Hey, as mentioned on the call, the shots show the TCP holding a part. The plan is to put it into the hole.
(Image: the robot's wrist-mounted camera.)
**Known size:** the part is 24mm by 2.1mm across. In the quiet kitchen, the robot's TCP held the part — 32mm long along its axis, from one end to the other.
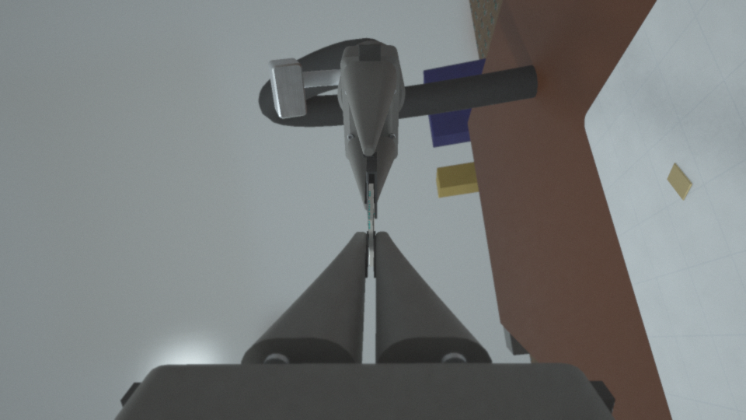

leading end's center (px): (371, 205)
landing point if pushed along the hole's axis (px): (371, 200)
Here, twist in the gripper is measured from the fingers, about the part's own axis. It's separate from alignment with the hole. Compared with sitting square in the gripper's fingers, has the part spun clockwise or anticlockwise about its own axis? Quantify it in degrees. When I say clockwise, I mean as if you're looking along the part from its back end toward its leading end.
1° anticlockwise
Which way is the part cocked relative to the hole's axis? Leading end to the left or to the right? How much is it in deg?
0°
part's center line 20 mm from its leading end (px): (371, 228)
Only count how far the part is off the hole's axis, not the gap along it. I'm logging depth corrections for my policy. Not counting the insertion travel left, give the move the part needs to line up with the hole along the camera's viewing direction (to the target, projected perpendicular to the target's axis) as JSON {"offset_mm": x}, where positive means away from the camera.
{"offset_mm": -2.2}
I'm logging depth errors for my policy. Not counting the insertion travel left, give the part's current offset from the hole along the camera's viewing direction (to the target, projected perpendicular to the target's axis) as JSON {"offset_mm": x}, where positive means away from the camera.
{"offset_mm": 2.2}
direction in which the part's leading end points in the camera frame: [0.01, -0.53, 0.85]
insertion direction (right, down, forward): [0.01, -0.53, 0.85]
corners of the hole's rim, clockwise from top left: (368, 173), (374, 173), (375, 217), (369, 217)
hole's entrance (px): (372, 196)
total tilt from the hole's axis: 0°
